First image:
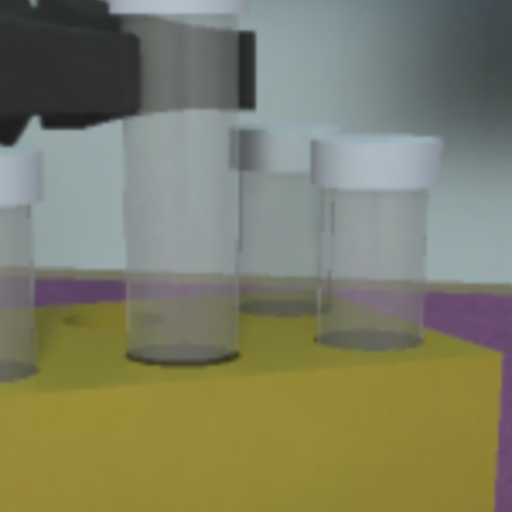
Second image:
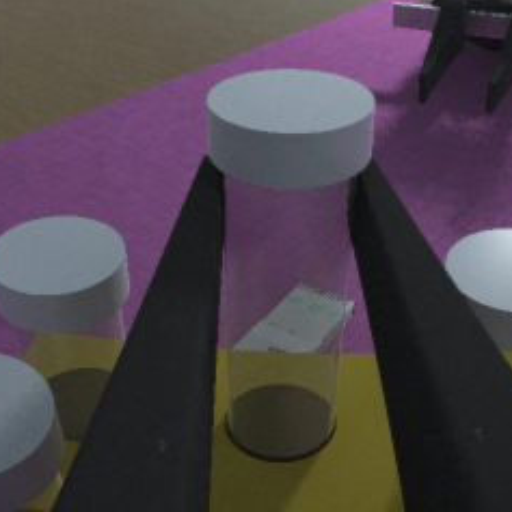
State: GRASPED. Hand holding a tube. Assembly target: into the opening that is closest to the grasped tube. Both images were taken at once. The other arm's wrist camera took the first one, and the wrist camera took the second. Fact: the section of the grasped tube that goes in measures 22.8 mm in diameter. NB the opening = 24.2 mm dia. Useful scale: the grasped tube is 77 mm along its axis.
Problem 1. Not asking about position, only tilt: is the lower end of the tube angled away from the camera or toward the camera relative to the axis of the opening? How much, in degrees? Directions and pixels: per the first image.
away, 0.2°
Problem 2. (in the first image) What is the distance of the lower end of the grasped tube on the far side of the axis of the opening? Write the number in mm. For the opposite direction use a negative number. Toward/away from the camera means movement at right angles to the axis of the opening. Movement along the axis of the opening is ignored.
-0.1
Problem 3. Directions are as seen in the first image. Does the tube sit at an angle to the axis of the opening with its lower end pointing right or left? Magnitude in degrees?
right, 0.5°
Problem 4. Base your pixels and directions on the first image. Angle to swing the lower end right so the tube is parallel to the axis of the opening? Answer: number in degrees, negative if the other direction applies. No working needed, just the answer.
-0.5
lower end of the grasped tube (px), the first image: (182, 353)
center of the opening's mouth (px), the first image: (183, 355)
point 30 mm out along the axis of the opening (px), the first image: (183, 210)
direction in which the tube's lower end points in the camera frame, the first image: [0.01, 0.96, 0.28]
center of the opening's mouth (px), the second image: (280, 421)
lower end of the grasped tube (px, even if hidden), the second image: (281, 420)
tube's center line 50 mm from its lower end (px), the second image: (287, 237)
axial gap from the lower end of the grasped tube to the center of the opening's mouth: 0.2 mm
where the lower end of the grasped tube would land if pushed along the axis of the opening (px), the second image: (281, 421)
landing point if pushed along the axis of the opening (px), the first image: (182, 355)
